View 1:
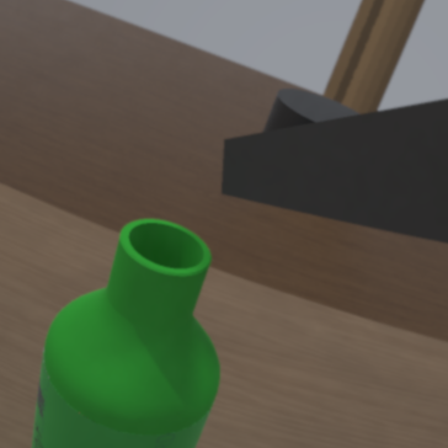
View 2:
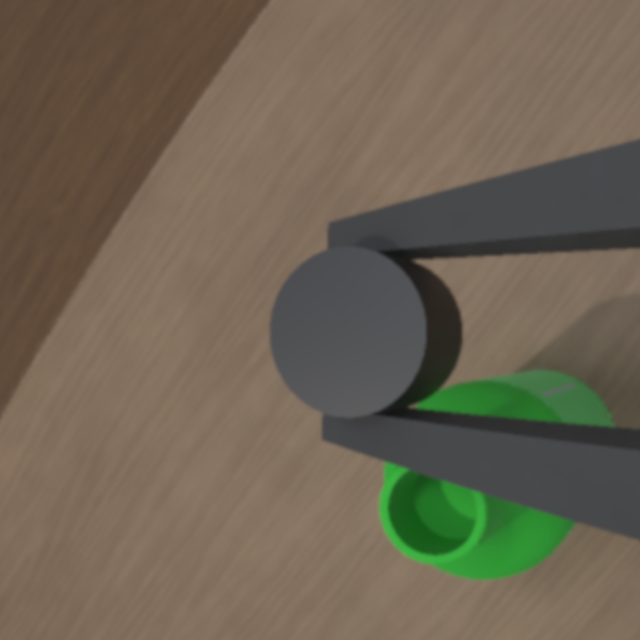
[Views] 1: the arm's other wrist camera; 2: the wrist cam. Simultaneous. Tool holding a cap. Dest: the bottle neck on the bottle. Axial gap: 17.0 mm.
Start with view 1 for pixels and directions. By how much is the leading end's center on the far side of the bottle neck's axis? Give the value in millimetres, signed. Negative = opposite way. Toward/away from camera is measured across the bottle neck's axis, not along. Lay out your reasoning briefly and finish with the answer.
View 1: leading end at [298, 182], bottle neck at [166, 244]
View 2: leading end at [390, 333], bottle neck at [431, 510]
Let g be the gap along the axis, d the offset away from view 1's camera, and s the offset to the right in view 1
s ≈ 25.2 mm
In view 1 it looks 25.7 mm out along the axis: 0.85 g + 0.52 d - 0.05 s = 25.7
In view 2 it looks -30.5 mm across the axis (down is positive): -0.95 d - 0.3 s = -30.5
Solving: g = 16.9 mm, d = 24.1 mm
Answer: 24.1
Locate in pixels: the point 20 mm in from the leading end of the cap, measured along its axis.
[326, 113]
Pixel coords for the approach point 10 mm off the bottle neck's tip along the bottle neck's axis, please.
[177, 209]
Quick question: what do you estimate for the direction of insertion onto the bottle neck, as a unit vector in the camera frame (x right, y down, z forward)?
[-0.37, 0.89, 0.27]
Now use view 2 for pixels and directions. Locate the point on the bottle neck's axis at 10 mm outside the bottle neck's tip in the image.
[415, 520]
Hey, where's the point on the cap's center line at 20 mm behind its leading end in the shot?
[346, 332]
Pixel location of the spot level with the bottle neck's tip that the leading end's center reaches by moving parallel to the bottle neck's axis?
[421, 334]
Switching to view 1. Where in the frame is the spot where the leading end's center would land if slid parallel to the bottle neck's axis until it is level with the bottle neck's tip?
[276, 235]
